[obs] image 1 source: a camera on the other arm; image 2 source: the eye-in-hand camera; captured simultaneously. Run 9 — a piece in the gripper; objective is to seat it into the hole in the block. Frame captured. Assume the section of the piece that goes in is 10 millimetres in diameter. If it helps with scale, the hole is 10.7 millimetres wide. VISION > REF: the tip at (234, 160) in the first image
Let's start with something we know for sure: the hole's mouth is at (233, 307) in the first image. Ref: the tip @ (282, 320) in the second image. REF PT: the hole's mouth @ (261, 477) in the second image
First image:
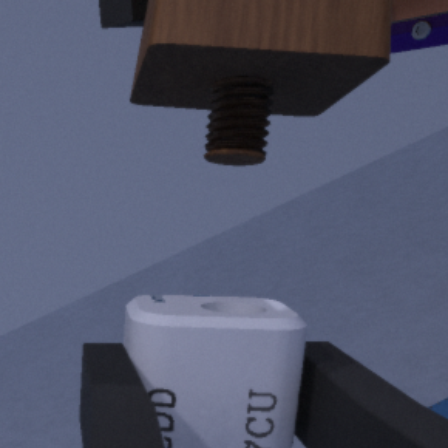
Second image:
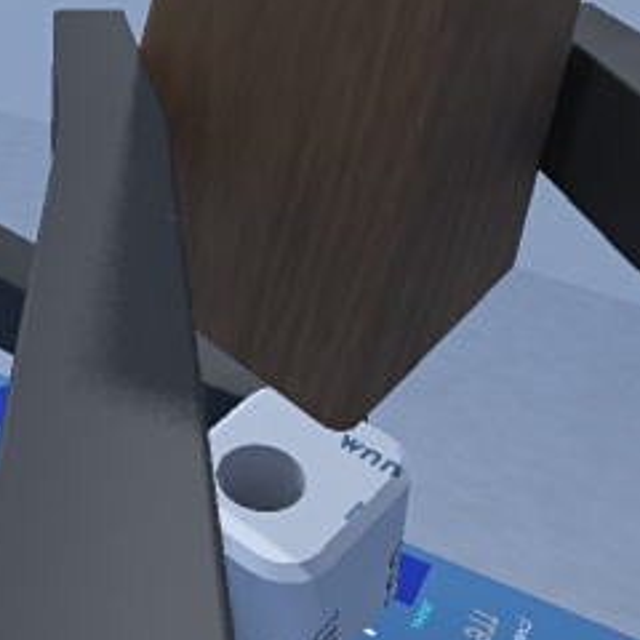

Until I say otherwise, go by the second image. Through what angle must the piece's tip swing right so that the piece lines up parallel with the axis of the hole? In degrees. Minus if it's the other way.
6.9

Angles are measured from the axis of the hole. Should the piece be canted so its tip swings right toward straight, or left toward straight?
Right

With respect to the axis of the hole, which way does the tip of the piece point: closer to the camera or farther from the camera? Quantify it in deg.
farther, 8.9°

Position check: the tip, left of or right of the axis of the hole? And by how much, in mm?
right, 1.5 mm

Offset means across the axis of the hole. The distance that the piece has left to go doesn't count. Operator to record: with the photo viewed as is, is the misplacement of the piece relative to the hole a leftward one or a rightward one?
Rightward

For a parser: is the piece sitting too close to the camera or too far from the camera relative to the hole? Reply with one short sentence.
It is too far from the camera.

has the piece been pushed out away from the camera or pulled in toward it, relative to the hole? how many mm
pushed out away from the camera, 1.5 mm

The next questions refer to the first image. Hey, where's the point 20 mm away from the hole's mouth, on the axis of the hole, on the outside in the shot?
(245, 186)

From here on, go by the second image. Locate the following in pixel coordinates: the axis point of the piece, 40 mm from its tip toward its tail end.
(351, 51)

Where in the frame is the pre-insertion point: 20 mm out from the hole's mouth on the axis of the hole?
(267, 354)

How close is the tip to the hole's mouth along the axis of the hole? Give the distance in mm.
24.1 mm

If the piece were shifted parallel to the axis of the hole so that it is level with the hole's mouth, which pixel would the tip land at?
(274, 469)

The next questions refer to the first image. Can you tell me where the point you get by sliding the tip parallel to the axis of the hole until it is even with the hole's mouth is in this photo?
(220, 306)

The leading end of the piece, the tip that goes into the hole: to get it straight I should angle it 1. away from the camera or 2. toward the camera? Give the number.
1

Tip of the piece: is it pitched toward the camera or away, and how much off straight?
Toward, 11.2°
